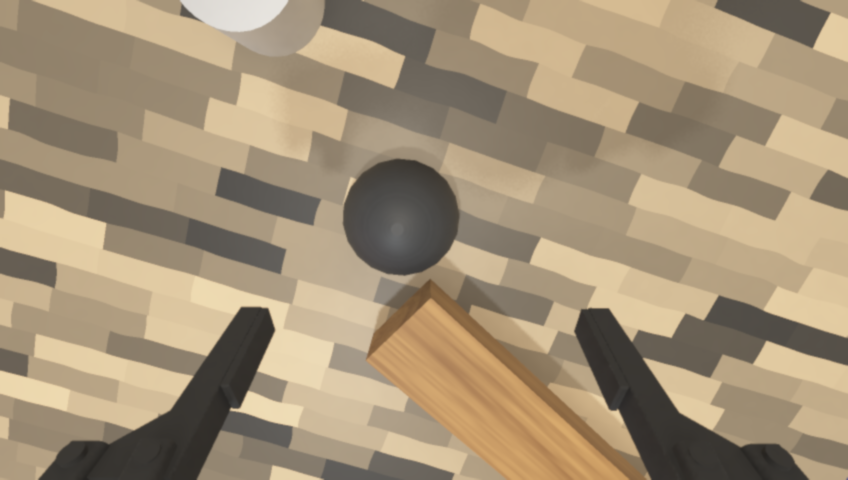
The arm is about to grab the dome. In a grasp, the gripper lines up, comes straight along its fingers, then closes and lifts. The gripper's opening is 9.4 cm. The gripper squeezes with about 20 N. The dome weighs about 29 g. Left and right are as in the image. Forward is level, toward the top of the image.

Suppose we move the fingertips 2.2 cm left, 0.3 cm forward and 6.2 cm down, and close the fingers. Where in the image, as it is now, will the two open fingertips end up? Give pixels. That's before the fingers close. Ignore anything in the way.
(278, 255) and (476, 256)

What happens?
It slips out of the fingers as they lift.
